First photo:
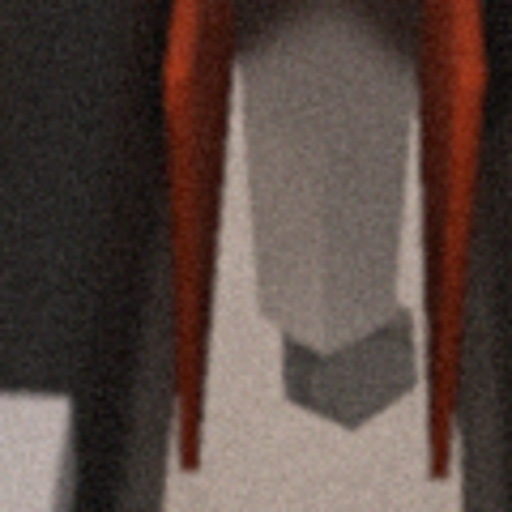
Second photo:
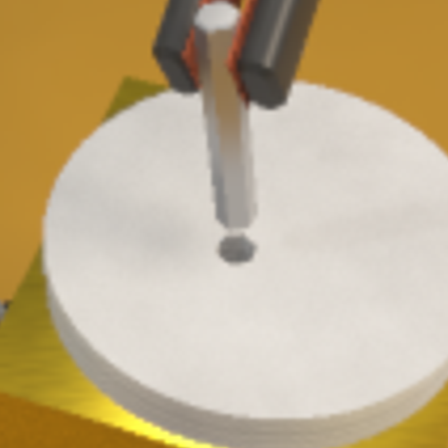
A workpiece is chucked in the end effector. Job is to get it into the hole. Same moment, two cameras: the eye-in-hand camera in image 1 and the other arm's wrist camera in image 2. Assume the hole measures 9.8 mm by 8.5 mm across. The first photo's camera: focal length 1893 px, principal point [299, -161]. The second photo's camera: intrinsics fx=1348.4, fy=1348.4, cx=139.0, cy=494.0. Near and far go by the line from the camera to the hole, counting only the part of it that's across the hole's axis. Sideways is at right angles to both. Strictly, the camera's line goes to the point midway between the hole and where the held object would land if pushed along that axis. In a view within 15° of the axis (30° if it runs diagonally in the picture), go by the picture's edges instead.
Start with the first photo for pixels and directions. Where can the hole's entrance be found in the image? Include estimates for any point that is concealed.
[348, 353]

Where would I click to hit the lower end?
[327, 283]

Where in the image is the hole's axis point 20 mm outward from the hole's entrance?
[294, 240]

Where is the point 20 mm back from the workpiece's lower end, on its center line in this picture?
[328, 138]

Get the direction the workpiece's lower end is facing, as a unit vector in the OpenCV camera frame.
[0.01, 0.55, 0.83]

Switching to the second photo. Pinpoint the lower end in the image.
[237, 218]

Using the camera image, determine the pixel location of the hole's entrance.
[235, 249]

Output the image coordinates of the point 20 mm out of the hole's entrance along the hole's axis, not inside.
[243, 185]

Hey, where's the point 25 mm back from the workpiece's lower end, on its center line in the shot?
[228, 129]

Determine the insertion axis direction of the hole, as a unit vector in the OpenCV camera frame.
[-0.02, 0.51, 0.86]

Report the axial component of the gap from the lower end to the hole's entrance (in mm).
10.6

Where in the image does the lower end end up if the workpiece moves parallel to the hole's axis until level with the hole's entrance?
[233, 251]

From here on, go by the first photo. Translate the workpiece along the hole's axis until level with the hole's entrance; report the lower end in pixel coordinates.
[353, 340]

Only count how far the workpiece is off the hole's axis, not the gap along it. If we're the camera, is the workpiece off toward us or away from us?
away from us

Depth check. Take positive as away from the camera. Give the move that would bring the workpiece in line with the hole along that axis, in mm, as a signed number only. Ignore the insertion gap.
-0.7

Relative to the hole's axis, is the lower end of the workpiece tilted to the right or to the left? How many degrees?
9° left

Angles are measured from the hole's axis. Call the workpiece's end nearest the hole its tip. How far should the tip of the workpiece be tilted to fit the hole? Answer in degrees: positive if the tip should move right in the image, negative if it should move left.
+9°

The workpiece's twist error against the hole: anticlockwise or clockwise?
The twist error is clockwise.

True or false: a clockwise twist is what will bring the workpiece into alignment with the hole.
False

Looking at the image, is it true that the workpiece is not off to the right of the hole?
No

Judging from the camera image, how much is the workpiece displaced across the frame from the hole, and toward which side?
0.6 mm toward the right
